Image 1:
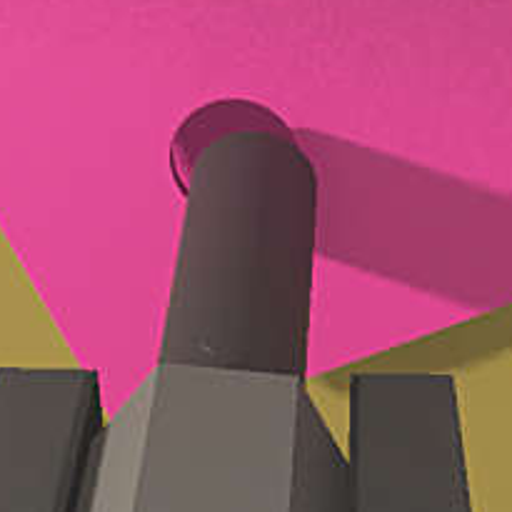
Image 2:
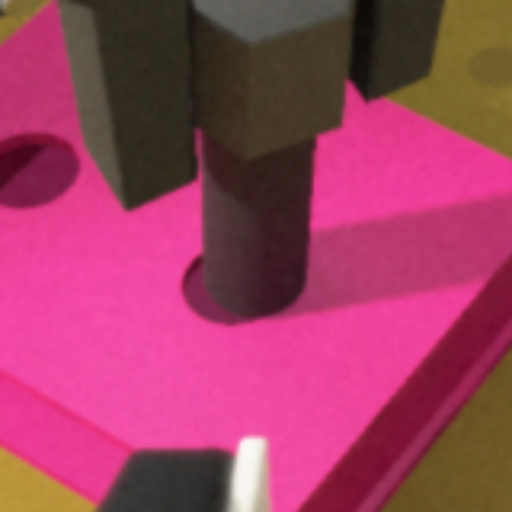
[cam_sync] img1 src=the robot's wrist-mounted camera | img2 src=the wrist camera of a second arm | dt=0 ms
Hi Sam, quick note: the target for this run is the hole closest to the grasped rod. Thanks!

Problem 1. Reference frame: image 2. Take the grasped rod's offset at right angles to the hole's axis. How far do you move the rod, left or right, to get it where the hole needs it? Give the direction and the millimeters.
3.1 mm left

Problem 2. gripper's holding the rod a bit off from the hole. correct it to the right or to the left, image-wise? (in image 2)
to the left

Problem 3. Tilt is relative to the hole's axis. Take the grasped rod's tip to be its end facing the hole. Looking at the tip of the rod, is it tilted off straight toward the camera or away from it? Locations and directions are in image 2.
Away

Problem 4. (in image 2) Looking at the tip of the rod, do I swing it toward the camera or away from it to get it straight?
Toward

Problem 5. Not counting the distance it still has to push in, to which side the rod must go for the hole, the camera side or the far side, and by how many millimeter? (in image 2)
To the far side, 0.9 mm.

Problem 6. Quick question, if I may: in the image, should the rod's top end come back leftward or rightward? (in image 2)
It should come back 4.2° leftward.
